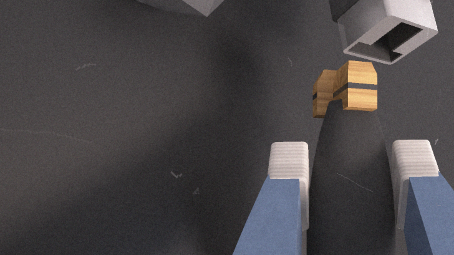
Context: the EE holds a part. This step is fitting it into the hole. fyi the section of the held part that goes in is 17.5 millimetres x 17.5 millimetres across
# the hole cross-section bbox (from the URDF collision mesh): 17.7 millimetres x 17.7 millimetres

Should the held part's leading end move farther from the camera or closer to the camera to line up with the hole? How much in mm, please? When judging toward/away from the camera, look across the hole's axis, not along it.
farther, 7.0 mm

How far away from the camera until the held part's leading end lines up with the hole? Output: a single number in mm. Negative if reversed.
7.0

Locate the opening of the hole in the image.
[390, 42]

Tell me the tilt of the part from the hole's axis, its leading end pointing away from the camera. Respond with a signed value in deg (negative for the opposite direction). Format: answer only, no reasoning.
-10

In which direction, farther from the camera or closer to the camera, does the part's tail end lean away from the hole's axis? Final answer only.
farther

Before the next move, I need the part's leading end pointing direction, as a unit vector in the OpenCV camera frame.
[0.01, -0.99, 0.14]

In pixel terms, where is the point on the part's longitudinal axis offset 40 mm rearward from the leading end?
[351, 212]

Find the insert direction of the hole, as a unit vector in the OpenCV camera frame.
[-0.14, -0.93, 0.34]

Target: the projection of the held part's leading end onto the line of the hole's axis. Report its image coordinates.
[396, 69]

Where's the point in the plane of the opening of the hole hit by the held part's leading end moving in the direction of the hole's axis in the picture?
[346, 39]

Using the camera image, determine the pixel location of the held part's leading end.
[351, 68]

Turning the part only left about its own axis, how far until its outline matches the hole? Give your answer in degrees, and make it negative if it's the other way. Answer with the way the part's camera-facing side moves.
-21

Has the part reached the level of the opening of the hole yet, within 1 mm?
no
